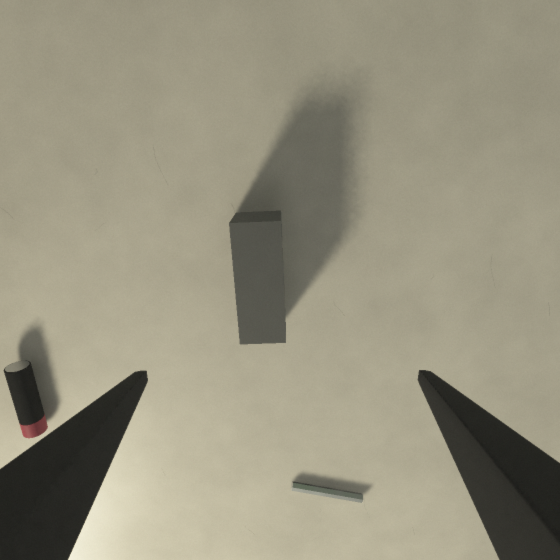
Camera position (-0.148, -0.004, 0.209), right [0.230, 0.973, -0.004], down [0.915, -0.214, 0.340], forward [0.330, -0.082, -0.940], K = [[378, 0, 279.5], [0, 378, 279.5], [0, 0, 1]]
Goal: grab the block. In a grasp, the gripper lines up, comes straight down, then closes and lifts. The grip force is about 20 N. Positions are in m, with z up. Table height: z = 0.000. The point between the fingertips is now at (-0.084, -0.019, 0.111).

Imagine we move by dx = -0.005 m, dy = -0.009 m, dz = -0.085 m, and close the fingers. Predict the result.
It's held firmly, and lifts cleanly.

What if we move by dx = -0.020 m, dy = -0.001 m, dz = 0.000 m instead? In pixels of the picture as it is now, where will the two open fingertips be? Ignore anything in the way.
(121, 318) and (408, 317)

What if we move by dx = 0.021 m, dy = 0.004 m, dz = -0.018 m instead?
(195, 392) and (419, 392)

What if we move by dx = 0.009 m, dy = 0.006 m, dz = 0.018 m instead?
(158, 436) and (467, 436)

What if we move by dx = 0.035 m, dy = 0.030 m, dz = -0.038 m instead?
(274, 377) and (468, 377)

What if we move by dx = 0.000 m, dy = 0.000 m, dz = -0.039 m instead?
(179, 319) and (385, 318)

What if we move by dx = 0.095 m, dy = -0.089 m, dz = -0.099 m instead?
(120, 435) and (245, 435)

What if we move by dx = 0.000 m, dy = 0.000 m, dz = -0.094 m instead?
(205, 274) and (358, 274)
